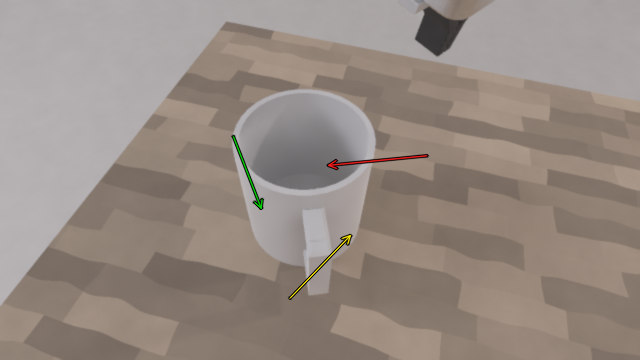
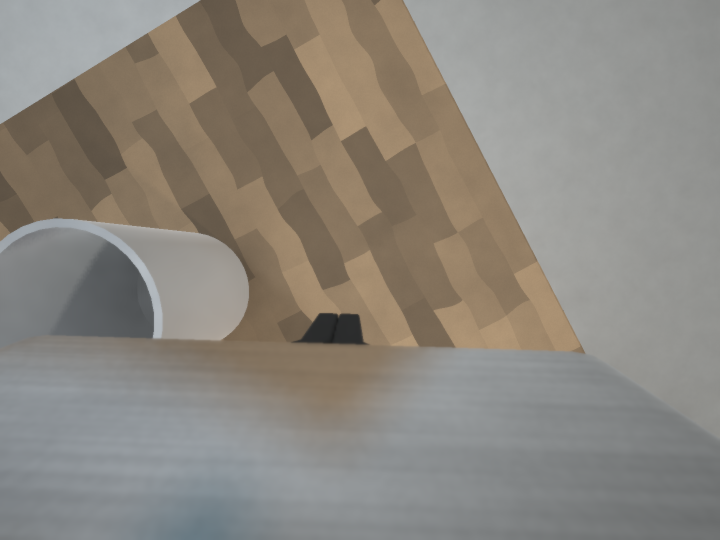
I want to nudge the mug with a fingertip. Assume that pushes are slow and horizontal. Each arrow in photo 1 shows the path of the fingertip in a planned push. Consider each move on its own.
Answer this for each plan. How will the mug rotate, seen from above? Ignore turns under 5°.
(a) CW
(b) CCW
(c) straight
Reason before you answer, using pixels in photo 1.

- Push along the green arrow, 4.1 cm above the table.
Center of mass: (306, 194)
Path: (233, 136) to (261, 208)
Looking along the push, its line passes 3.2 cm right of the center of mass.
Pushing on the right turns it counterclockwise.
Answer: b

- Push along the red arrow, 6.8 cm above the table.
Center of mass: (306, 194)
Path: (427, 155) to (328, 165)
Looking along the push, its line passes 0.1 cm left of the center of mass.
That leaves almost no lever to turn it.
Answer: c
